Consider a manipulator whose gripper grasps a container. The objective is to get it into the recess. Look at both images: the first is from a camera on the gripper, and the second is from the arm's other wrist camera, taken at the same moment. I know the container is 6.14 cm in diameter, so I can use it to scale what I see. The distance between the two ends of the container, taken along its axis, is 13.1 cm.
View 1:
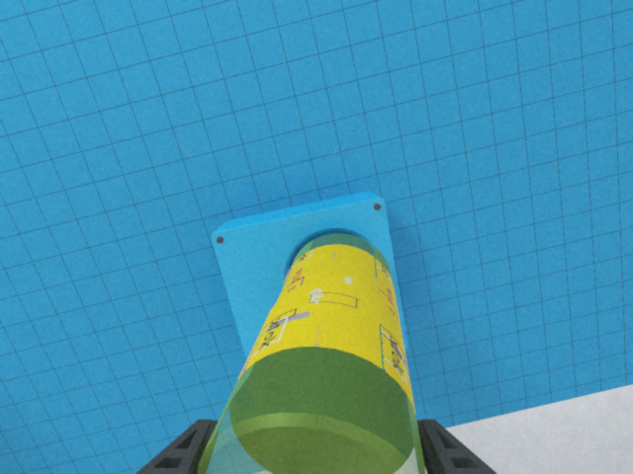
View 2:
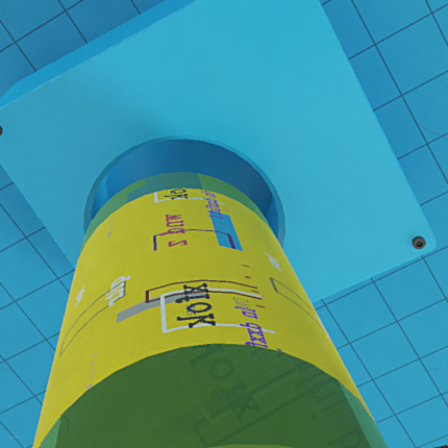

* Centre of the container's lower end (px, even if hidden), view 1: [340, 279]
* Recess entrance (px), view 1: [334, 277]
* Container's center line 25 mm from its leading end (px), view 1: [337, 300]
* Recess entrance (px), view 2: [184, 229]
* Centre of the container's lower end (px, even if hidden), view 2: [178, 265]
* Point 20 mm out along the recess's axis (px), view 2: [180, 261]
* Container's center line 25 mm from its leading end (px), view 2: [183, 301]
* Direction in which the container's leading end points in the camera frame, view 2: [-0.11, -0.21, 0.97]
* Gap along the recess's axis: 15 mm
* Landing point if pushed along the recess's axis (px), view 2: [182, 241]
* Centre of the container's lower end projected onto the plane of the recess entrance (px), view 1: [338, 271]
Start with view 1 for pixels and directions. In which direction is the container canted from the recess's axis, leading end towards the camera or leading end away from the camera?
Towards
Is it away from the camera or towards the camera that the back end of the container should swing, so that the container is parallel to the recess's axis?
Towards
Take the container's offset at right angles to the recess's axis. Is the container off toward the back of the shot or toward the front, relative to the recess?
Toward the front
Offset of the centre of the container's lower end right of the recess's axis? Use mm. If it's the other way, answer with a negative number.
3
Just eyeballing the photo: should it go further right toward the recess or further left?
It should go further left.
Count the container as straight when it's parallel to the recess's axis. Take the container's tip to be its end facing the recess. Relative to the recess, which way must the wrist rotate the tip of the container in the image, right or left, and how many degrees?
Left, 11 degrees
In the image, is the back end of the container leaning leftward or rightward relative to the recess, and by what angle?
Leftward, 11°
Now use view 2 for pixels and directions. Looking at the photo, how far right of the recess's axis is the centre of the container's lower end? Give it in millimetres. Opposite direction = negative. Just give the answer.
0
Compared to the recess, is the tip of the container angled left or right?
Left.
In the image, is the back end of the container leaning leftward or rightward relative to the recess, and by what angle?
Rightward, 6°
